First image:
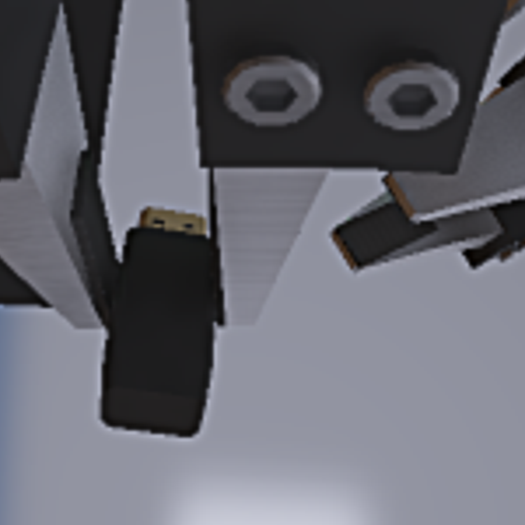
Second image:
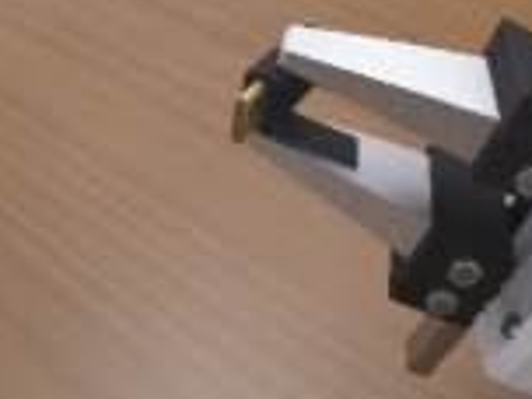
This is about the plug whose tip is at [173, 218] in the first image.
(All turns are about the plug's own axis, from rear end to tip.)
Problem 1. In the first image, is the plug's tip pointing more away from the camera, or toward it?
Away

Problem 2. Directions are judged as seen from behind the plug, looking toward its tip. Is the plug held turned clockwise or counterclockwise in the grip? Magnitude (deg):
Clockwise, 13°

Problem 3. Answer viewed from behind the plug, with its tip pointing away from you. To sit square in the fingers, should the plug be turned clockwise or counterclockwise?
Counterclockwise

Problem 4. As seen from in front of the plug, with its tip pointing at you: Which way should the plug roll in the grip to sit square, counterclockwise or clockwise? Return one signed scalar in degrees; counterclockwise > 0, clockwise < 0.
-13
